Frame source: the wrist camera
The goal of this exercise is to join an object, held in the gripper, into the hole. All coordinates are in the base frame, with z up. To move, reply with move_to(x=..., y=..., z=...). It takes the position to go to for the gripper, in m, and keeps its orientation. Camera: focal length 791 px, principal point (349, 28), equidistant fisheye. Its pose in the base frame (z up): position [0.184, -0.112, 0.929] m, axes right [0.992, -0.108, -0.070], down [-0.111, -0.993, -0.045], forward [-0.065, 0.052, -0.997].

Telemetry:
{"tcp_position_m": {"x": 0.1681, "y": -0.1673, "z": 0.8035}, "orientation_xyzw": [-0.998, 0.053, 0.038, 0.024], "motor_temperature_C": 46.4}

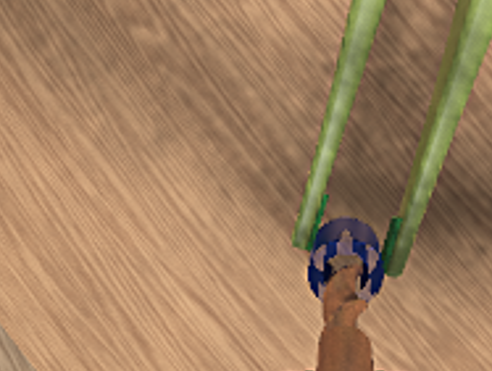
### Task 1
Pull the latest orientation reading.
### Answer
[-0.998, 0.053, 0.038, 0.024]
